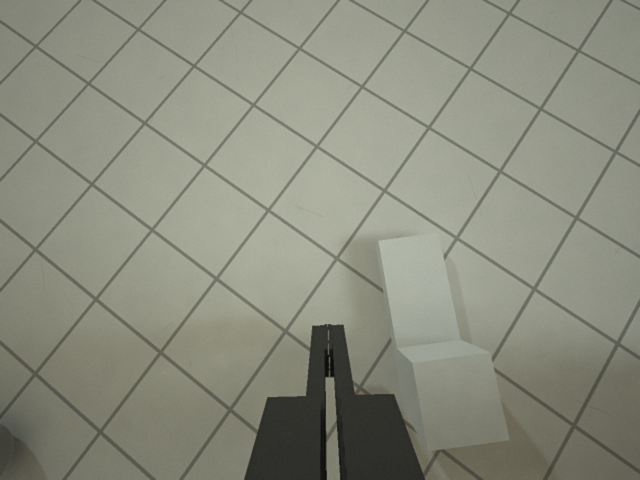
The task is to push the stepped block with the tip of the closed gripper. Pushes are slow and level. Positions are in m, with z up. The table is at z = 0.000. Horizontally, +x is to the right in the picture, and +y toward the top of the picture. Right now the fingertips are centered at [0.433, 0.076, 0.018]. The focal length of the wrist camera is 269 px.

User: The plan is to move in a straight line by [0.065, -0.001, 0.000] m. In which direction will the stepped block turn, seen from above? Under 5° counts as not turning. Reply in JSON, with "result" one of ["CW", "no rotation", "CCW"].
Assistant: {"result": "no rotation"}
